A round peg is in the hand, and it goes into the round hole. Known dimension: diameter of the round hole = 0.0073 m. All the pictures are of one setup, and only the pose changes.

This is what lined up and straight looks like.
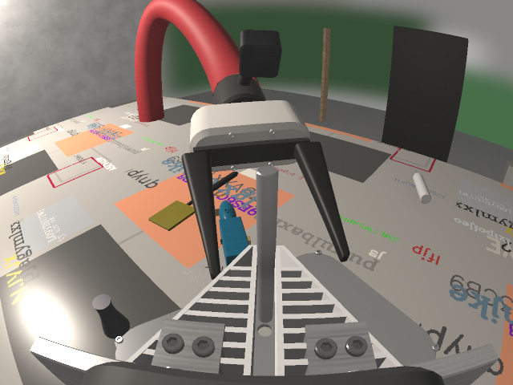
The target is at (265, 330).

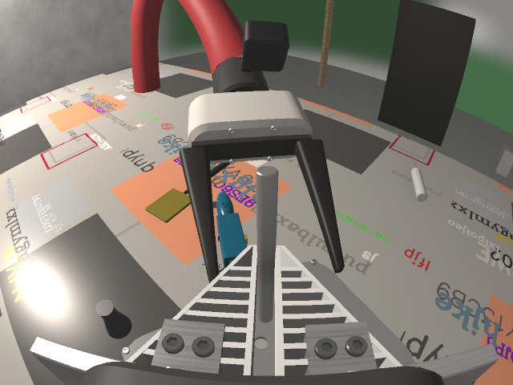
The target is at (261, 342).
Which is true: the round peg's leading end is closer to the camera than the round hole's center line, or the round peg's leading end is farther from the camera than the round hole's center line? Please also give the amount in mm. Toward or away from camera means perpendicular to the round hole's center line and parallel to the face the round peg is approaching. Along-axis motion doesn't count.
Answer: farther, 2 mm
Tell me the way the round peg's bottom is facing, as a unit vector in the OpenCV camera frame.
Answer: [0.01, 0.86, 0.50]

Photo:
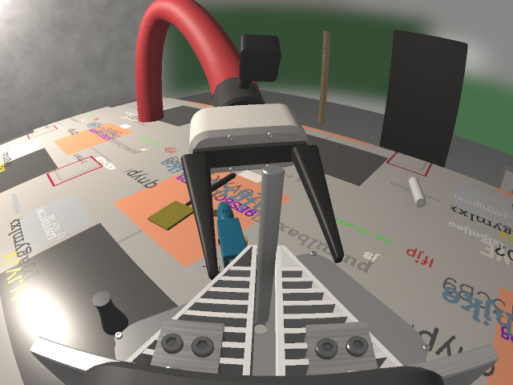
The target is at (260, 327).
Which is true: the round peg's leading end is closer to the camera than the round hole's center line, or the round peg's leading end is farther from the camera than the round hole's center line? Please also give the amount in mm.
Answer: closer, 4 mm
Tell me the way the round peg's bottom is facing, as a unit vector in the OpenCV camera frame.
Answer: [-0.04, 0.87, 0.49]

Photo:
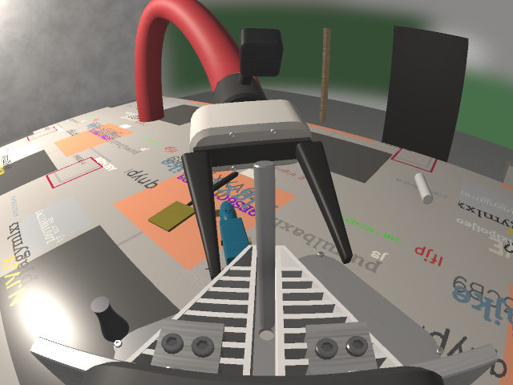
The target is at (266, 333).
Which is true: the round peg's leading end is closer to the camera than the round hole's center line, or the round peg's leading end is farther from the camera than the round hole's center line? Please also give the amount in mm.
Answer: closer, 1 mm
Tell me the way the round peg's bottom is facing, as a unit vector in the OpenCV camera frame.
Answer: [0.03, 0.92, 0.39]

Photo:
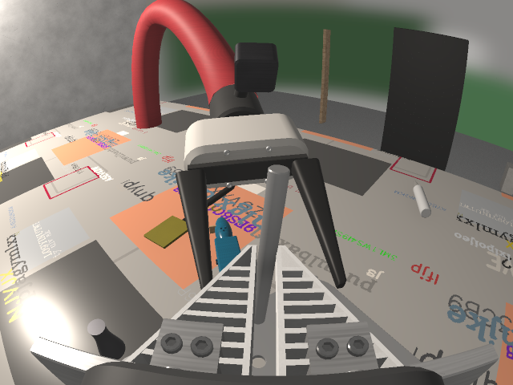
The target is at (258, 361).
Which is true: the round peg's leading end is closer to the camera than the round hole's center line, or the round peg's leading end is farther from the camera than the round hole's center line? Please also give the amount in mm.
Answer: farther, 11 mm
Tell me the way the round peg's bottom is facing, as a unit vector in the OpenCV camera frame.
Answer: [-0.09, 0.88, 0.48]

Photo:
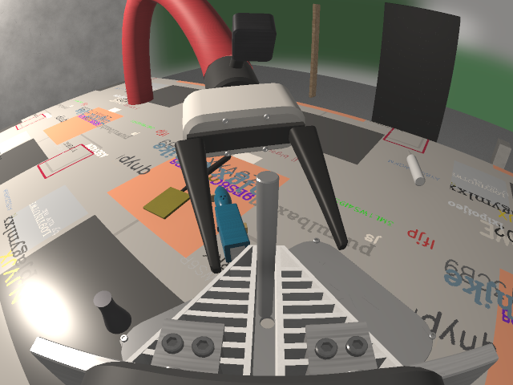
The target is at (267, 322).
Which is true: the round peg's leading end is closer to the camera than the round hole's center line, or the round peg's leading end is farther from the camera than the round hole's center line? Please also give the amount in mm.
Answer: closer, 1 mm
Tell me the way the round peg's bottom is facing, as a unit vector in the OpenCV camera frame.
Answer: [0.01, 0.82, 0.57]

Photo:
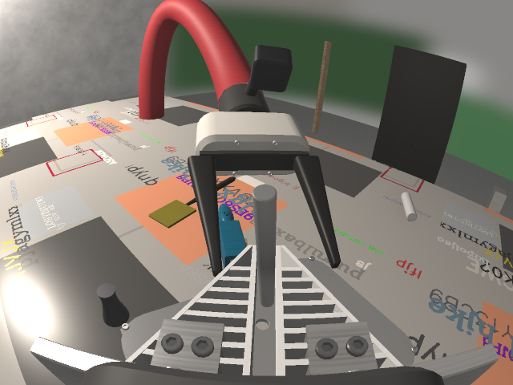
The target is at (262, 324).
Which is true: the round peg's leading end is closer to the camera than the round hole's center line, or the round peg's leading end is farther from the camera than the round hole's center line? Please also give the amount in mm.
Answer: closer, 1 mm
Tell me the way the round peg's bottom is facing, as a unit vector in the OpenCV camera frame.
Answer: [0.04, 0.71, 0.71]

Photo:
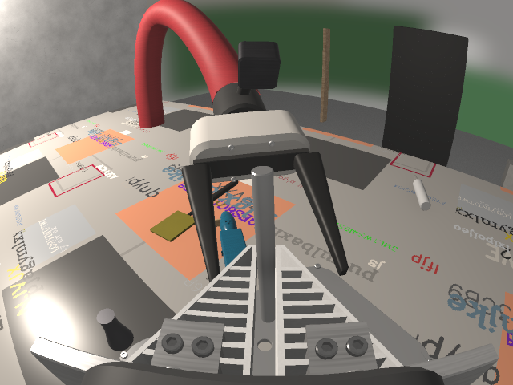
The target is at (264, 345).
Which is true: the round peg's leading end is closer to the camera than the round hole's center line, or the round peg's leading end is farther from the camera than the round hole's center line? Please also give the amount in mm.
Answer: farther, 3 mm
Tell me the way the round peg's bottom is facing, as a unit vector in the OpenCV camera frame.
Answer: [0.05, 0.86, 0.50]
